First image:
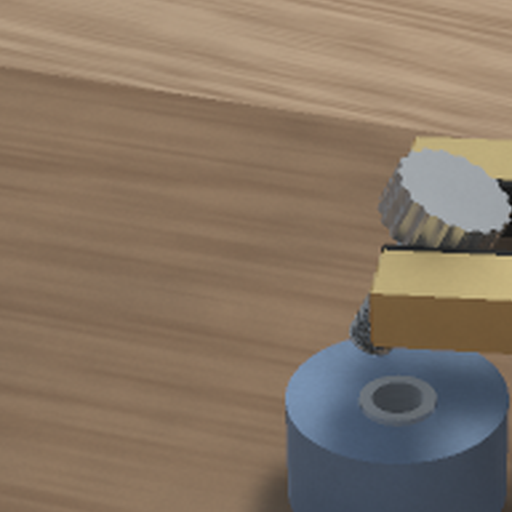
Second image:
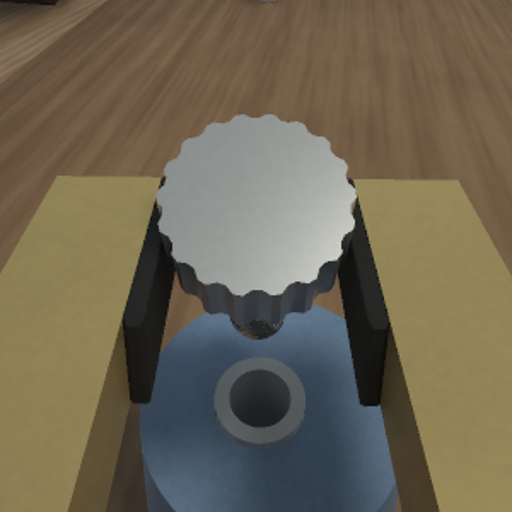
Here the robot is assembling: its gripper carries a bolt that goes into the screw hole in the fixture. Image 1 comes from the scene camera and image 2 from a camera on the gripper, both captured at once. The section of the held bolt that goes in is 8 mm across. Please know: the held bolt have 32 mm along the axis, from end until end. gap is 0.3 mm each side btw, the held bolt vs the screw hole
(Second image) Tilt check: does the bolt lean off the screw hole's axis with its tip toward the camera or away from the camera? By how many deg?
away, 25 deg
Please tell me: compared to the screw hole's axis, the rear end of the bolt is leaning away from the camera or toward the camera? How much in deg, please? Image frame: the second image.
toward, 25 deg
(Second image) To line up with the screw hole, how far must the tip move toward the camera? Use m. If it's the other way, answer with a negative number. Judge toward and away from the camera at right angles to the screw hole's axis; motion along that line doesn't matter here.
0.0045
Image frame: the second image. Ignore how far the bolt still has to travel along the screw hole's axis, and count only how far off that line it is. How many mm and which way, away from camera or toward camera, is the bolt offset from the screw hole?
4.5 mm away from the camera.
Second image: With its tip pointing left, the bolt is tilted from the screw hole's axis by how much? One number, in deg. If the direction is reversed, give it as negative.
0
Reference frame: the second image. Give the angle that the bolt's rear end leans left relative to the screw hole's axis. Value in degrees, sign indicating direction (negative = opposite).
0
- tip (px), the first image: x=369, y=339
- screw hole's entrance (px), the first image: x=397, y=397
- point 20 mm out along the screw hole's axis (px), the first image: x=398, y=295
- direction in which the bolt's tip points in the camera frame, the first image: [-0.36, 0.67, 0.65]
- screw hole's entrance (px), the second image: x=260, y=397
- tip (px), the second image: x=257, y=310
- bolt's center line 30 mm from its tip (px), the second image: x=256, y=205
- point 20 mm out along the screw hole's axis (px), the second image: x=261, y=286
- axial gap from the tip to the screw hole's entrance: 0.0113 m
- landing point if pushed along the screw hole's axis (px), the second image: x=257, y=368
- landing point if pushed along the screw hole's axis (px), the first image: x=370, y=396
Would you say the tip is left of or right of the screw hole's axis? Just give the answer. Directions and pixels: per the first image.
left
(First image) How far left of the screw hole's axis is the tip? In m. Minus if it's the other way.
0.0045
